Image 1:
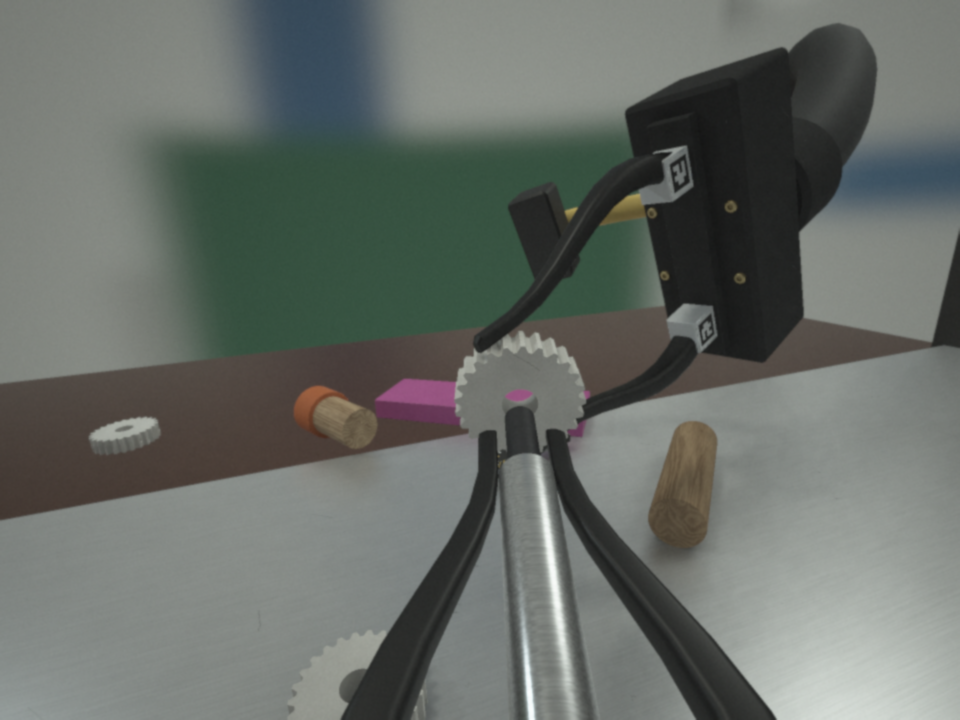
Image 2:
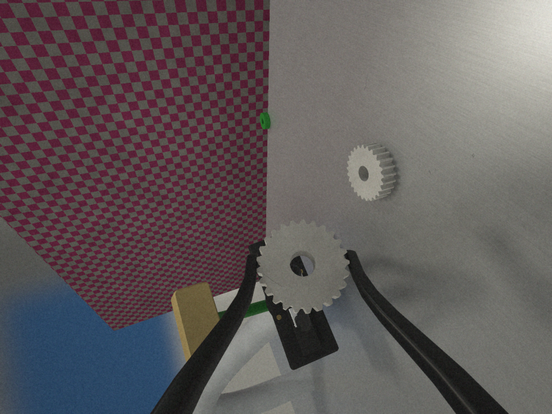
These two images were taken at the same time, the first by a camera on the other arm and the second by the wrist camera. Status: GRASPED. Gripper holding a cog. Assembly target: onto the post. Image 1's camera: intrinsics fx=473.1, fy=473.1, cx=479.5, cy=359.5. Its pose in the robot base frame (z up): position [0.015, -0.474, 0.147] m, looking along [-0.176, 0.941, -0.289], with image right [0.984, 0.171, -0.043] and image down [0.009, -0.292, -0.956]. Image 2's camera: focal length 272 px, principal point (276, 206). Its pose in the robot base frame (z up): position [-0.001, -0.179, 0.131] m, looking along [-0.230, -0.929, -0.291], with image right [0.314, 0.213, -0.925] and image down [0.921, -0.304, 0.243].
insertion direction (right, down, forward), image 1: [-0.01, 0.48, -0.88]
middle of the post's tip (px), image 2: (293, 272)
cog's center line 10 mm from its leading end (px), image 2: (302, 263)
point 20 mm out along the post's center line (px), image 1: (515, 383)
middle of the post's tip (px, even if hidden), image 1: (519, 416)
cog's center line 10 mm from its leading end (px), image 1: (518, 389)
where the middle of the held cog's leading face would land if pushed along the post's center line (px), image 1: (522, 426)
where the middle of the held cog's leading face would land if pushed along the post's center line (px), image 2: (300, 271)
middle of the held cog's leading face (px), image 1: (520, 404)
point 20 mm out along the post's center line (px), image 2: (293, 265)
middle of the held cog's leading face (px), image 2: (301, 267)
